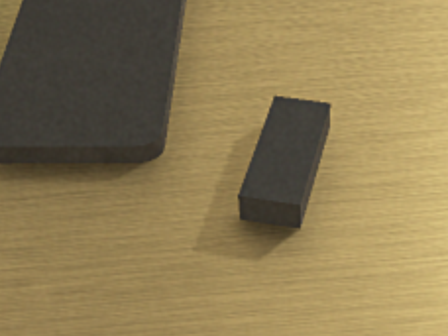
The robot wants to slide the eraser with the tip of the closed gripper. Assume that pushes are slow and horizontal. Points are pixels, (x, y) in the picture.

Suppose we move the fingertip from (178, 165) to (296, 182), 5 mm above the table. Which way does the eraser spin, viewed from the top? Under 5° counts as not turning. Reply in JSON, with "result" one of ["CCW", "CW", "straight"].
{"result": "CCW"}
